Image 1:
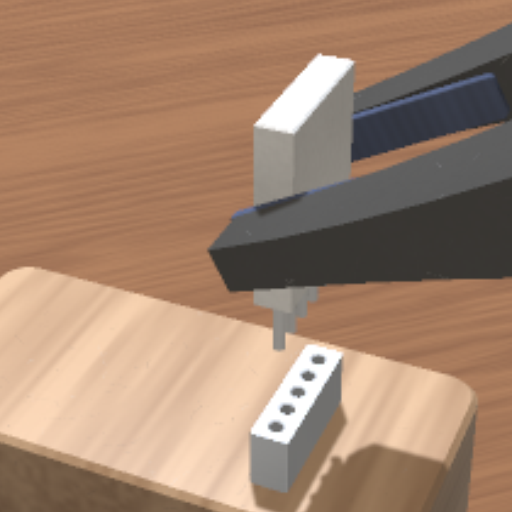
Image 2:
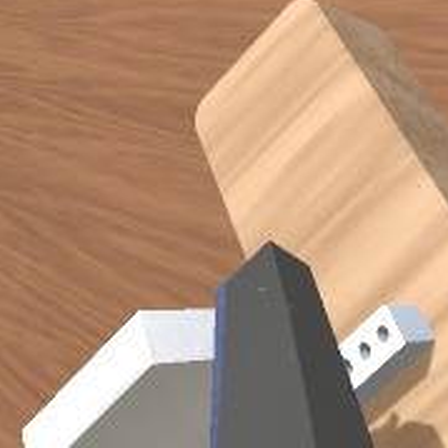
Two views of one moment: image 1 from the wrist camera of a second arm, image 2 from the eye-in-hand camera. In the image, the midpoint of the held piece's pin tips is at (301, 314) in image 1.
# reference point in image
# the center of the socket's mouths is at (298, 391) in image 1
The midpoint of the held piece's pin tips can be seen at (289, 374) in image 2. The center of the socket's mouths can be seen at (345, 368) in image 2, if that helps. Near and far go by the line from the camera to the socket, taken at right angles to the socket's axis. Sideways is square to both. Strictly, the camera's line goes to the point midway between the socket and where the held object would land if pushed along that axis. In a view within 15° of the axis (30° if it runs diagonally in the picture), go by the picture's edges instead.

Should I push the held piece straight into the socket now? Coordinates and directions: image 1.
Yes. It's lined up and straight, so push it straight in.
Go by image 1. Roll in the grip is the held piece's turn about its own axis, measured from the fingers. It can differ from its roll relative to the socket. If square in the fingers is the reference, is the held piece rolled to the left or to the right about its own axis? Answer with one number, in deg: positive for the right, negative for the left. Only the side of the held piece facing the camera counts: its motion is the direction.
0.0
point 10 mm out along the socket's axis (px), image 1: (299, 324)
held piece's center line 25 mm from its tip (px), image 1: (305, 128)
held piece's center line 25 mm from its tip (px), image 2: (122, 394)
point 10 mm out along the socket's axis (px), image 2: (296, 373)
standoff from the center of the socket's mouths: 11 mm
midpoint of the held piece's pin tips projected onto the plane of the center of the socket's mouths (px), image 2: (347, 368)
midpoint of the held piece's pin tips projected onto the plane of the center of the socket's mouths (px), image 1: (299, 390)
